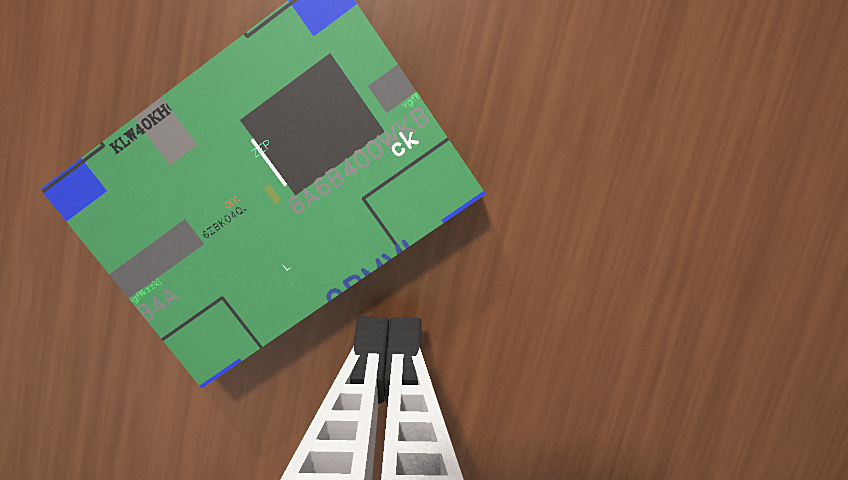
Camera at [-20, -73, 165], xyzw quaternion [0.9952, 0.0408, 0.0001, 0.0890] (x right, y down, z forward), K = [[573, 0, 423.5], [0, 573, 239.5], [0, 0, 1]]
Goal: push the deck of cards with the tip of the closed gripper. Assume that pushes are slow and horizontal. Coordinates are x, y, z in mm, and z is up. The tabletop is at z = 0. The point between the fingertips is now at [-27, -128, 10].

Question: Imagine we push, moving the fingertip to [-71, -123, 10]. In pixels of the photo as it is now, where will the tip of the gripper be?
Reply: [234, 300]

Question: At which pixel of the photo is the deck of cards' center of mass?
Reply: [272, 188]

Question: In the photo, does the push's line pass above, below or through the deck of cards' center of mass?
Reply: Below it

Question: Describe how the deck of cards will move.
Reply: It slides, and turns clockwise by about 25° (seen from above).
